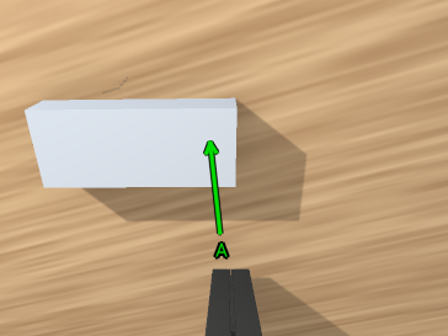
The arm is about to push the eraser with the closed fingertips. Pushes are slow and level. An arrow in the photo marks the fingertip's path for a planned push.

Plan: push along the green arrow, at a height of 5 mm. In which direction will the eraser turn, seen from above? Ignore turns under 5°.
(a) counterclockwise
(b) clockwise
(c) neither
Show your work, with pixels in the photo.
The push goes from (220, 233) to (210, 142).
In the photo, it goes mostly up.
The center of mass is at (138, 143).
The push's line passes right of the center of mass.
Pushing up, right of the center of mass, turns it counterclockwise.
Answer: a
